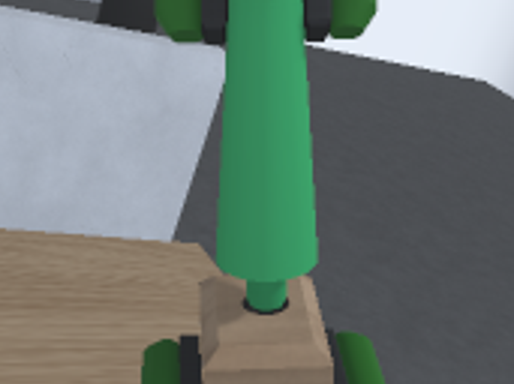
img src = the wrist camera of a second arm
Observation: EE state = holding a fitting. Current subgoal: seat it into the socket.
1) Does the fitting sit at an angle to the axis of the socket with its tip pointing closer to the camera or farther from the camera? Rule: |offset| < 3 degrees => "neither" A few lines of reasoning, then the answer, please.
If it were straight, the fitting would be seen about 60° from end-on
It's seen about 60° from end-on
Its tail end leans 60 - 60 = 0°
Final answer: neither

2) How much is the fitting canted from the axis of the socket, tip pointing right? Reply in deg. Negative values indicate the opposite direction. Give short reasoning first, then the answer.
Tip at (266, 302)
20 mm back along its center line: (266, 129)
If it were straight, that would be at (266, 129)
The difference has a component of 0.9 px left
At about 10.03 px/mm, that's 0.9 / 10.03 = 0.1 mm
Its tail end leans asin(0.1 / 20) = 0° that way
Final answer: 0
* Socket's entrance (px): (265, 302)
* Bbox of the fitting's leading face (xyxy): [250, 293, 283, 310]
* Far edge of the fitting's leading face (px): (266, 293)
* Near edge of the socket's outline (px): (265, 314)
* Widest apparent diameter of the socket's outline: 45 px
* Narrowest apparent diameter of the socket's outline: 22 px
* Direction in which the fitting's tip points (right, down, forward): [0.04, 0.87, 0.48]

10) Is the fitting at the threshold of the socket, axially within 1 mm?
Yes
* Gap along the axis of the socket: 0.2 mm
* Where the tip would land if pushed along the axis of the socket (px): (266, 303)
